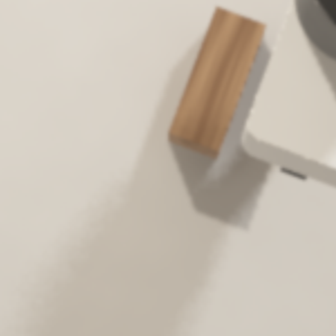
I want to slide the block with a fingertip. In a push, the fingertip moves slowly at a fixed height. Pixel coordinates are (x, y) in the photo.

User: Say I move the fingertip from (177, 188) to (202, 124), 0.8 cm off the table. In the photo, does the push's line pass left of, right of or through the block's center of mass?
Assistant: Through it

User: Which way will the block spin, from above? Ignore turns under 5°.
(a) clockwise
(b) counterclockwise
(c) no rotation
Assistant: c
